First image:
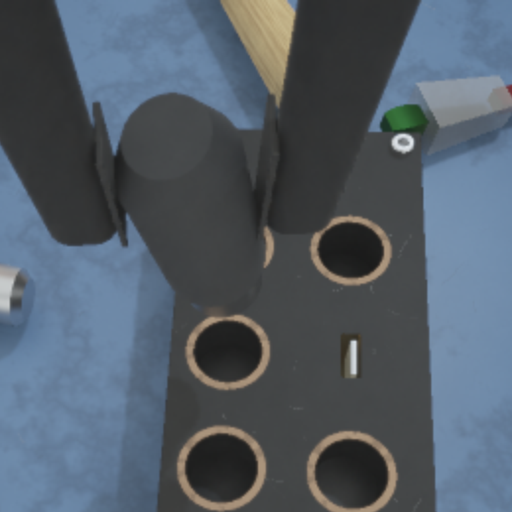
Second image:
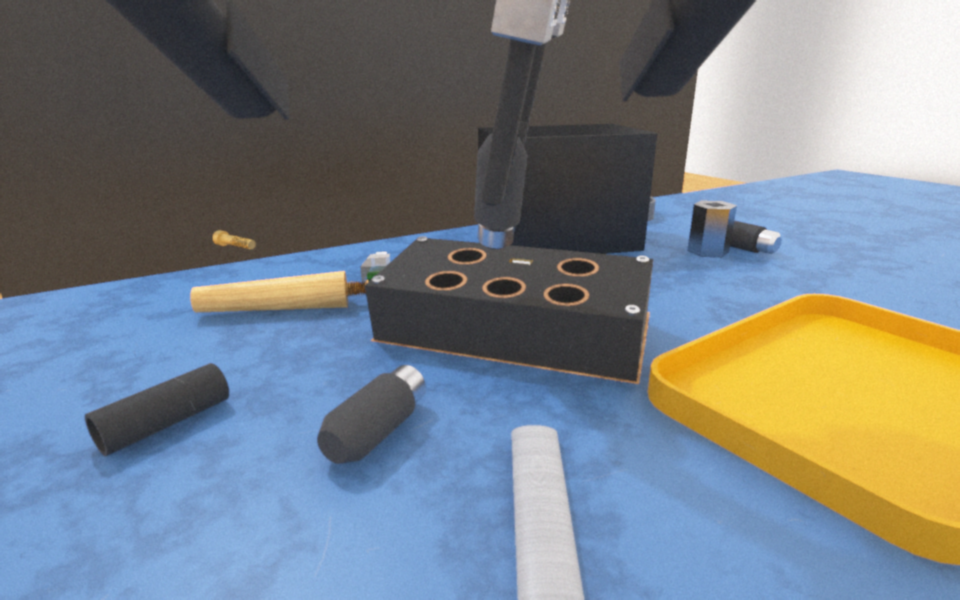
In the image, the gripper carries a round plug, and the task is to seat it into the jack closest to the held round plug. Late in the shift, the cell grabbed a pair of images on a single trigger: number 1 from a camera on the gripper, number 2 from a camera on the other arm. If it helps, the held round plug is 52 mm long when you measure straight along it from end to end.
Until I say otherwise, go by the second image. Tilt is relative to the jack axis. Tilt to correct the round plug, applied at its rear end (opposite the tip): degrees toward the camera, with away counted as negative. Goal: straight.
-11°
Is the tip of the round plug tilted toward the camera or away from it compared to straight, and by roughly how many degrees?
Away from the camera, 11°
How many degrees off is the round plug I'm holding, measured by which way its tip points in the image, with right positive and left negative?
-6°
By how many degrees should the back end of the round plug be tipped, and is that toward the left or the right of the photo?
6°, toward the left.
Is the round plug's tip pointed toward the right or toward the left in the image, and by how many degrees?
Toward the left, 6°
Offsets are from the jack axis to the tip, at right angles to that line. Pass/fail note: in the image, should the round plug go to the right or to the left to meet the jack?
To the right
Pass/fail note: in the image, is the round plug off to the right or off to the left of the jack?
Off to the left
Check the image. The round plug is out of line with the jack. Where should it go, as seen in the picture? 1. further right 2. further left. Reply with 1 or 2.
1
